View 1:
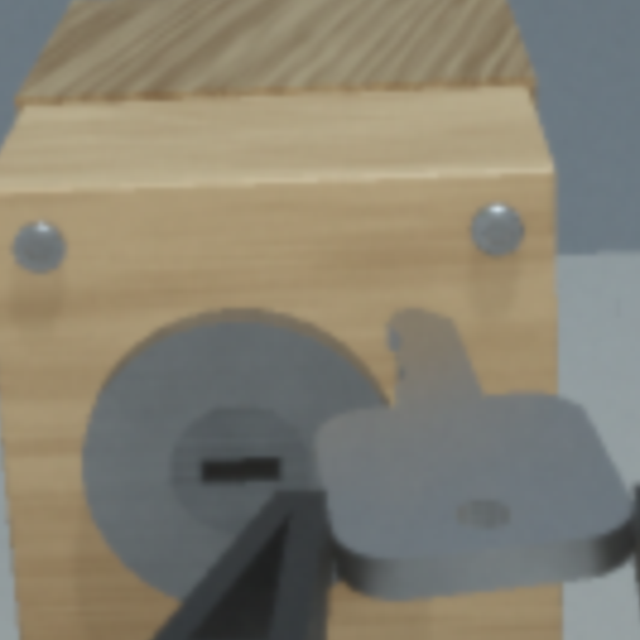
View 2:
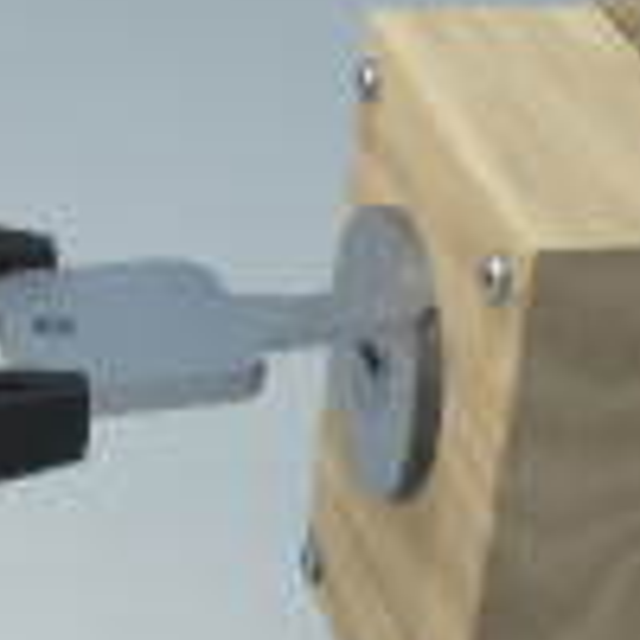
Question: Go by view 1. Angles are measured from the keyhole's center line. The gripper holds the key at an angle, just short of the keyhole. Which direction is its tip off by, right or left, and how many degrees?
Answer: Left, 6 degrees

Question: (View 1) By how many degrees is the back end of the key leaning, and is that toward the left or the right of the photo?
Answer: 6°, toward the right.

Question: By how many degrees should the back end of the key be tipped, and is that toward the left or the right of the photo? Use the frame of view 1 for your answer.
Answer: 6°, toward the left.

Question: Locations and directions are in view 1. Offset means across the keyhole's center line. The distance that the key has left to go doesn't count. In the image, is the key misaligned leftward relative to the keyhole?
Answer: No

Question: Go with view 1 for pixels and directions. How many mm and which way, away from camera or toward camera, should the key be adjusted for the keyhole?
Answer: 16 mm away from the camera.

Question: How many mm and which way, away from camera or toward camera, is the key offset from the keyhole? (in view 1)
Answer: 16 mm toward the camera.
